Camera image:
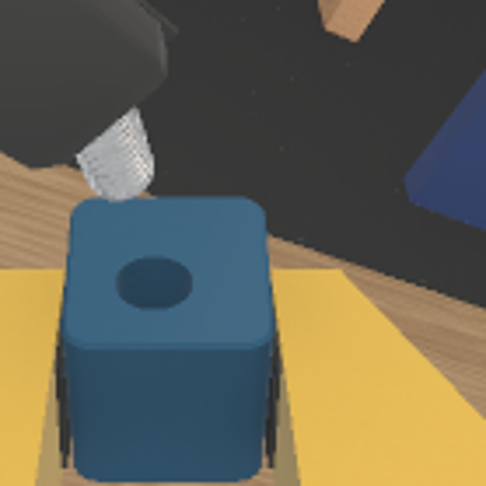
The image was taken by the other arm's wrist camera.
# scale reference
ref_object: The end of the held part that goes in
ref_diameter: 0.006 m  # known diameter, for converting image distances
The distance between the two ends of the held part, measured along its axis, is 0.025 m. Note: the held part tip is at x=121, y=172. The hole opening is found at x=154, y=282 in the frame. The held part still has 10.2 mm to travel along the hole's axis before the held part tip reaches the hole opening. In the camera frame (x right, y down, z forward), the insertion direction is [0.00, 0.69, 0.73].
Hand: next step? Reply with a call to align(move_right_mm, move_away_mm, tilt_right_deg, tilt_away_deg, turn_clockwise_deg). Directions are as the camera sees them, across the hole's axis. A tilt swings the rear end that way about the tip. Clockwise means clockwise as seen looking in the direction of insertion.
align(2.7, -2.7, 11, 19, 0)
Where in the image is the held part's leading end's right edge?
x=154, y=168
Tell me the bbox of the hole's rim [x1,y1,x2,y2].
[115, 256, 192, 309]
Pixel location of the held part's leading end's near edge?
x=123, y=201
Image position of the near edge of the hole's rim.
x=155, y=310
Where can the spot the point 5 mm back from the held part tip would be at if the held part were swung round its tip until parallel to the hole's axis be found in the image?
x=119, y=123
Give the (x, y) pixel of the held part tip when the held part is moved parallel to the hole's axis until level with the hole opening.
x=124, y=262
